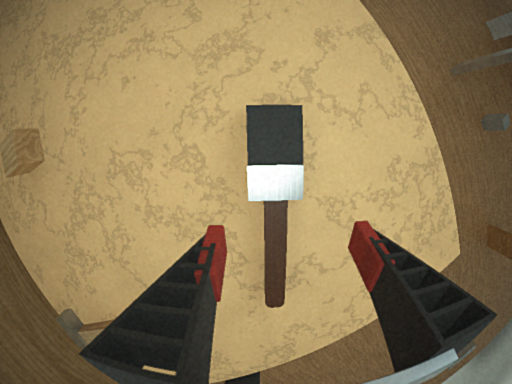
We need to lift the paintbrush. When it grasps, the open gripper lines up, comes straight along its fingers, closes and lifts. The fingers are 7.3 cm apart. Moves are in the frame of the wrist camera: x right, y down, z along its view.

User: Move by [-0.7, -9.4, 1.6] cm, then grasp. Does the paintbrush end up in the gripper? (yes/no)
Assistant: no

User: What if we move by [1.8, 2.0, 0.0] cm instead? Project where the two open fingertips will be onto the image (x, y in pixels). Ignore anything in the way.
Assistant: [258, 273] and [373, 264]

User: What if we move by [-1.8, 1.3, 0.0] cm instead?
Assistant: [195, 259] and [320, 257]
